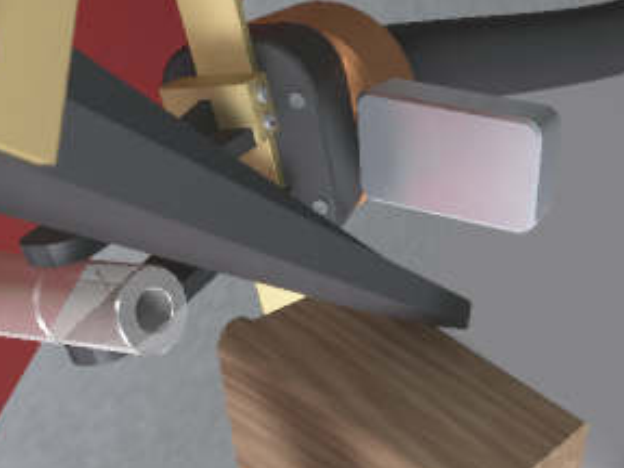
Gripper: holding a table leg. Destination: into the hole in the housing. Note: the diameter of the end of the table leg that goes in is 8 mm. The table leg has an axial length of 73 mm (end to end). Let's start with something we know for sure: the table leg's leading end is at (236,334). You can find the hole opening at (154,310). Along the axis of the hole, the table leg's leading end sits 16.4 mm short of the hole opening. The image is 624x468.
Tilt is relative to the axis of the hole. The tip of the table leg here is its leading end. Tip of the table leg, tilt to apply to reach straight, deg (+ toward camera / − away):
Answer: 10°
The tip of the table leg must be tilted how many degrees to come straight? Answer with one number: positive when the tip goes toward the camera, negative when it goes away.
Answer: +10°
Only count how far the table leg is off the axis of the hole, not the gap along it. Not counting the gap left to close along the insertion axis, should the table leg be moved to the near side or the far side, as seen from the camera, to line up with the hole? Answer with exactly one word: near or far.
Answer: near
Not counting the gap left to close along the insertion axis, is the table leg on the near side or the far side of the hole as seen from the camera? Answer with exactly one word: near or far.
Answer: far
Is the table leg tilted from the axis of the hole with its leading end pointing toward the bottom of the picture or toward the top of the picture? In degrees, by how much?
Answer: 19° up
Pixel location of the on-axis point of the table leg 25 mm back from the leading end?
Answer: (323,388)
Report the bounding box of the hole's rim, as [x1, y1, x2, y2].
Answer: [136, 287, 172, 333]
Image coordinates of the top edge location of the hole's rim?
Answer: (156,288)
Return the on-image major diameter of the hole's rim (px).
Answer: 45
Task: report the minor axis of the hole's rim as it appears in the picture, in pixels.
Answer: 35
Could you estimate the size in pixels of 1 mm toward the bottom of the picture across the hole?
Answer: 5.1
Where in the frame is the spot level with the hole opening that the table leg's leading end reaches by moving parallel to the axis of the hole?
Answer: (169,326)
